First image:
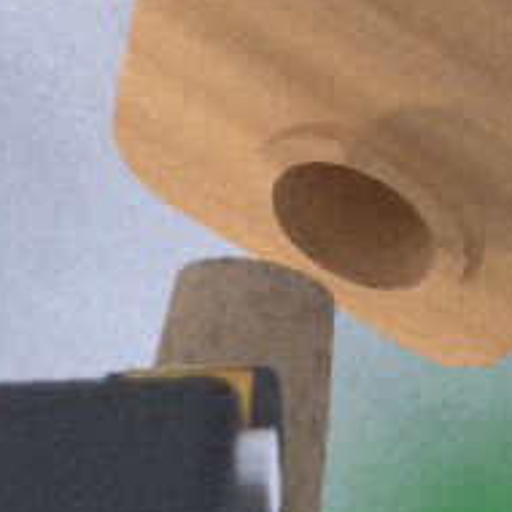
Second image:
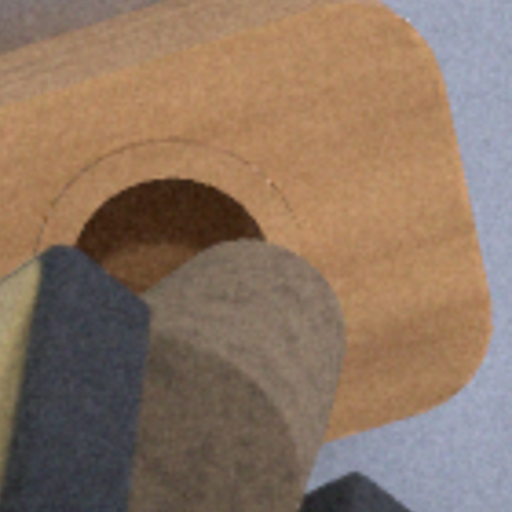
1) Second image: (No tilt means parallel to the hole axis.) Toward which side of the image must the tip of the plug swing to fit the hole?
Left

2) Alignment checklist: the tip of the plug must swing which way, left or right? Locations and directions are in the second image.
left

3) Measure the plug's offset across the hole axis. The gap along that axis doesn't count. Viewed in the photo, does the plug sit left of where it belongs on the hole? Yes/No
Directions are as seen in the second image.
No

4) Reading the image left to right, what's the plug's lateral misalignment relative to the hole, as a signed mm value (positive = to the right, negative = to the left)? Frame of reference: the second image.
+5 mm

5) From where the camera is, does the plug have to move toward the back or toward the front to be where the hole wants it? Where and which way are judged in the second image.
front

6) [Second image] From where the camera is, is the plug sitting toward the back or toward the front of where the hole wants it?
back
